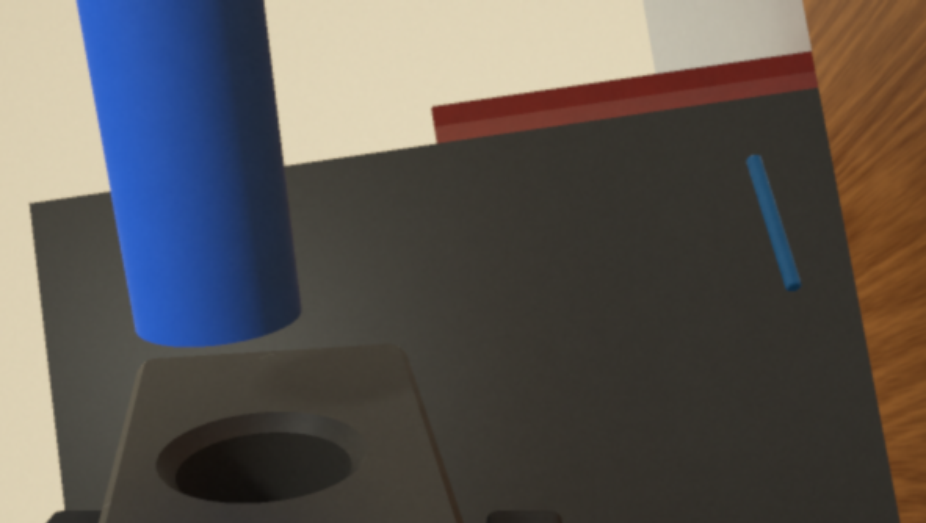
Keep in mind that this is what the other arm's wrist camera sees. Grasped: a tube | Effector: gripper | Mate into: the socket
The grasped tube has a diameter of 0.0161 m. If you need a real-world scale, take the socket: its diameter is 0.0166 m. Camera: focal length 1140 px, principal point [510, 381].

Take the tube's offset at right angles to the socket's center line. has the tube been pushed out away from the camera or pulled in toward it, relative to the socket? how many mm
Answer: pushed out away from the camera, 10.0 mm

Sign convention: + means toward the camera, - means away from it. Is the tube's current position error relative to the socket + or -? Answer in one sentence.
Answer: The error is -.

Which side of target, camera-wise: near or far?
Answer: Far.

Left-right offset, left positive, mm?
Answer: 3.0 mm

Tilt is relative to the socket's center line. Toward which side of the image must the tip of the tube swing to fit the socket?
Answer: Left

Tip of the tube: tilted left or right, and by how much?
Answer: Right by 3.0°
